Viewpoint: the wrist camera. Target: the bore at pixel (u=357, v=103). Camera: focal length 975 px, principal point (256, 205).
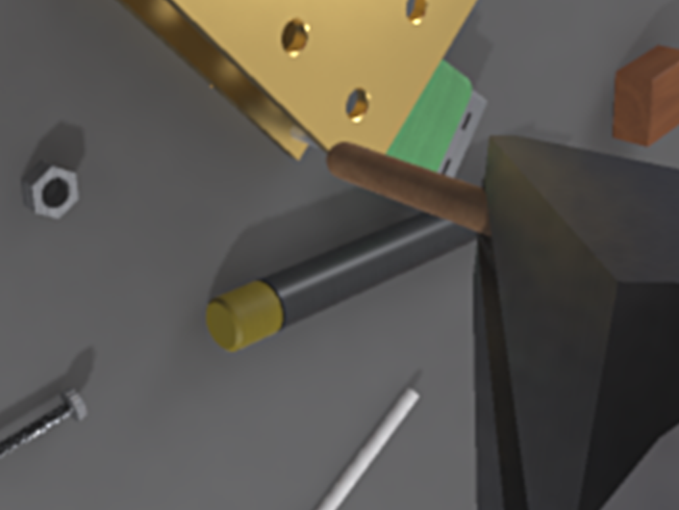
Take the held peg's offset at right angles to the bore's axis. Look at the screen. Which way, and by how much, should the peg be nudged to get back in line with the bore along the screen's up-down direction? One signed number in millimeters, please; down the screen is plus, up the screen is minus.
-11.1 mm

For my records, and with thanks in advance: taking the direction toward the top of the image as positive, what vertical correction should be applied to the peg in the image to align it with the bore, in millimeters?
+11.1 mm

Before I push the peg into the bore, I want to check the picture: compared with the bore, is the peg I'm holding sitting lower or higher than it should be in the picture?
lower

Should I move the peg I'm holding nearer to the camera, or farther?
I should move it farther.

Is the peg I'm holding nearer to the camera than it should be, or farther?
It's nearer than it should be.

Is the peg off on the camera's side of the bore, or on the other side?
the camera's side
